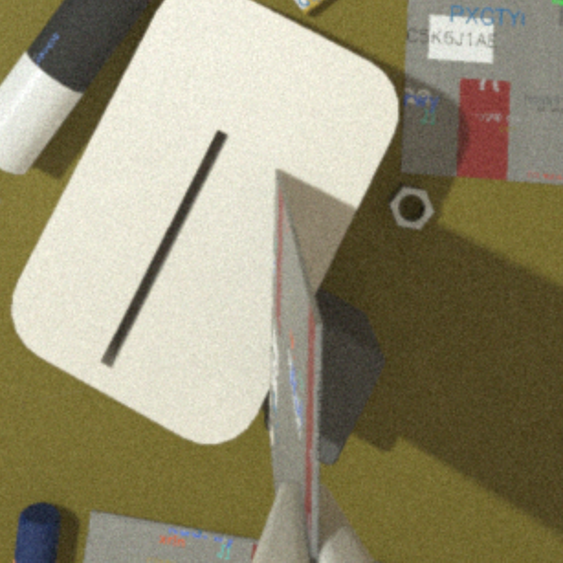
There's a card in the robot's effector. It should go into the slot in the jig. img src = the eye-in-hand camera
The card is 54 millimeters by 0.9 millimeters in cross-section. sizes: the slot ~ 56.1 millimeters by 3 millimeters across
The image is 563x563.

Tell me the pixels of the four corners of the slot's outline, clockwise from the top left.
(217, 128), (229, 135), (112, 368), (100, 362)

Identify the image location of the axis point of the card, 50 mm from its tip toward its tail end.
(291, 411)

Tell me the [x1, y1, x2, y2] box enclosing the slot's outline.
[100, 128, 229, 368]

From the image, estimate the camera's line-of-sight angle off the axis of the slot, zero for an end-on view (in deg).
17°

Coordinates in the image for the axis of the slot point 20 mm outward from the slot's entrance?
(158, 279)

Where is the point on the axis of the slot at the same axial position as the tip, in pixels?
(165, 247)

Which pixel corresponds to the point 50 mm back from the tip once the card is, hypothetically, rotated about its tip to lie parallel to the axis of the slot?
(291, 411)

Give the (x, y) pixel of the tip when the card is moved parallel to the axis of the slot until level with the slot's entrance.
(274, 295)

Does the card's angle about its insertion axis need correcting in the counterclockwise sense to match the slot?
No.

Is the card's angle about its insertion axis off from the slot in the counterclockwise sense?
Yes.

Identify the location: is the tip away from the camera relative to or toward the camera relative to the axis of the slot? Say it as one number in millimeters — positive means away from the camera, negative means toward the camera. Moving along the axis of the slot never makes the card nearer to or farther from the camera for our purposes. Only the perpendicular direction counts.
9

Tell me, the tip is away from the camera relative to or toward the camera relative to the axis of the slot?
away

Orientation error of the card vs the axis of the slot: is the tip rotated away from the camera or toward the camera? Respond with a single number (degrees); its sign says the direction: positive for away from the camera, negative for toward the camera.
0

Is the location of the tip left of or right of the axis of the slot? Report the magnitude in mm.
right, 24 mm
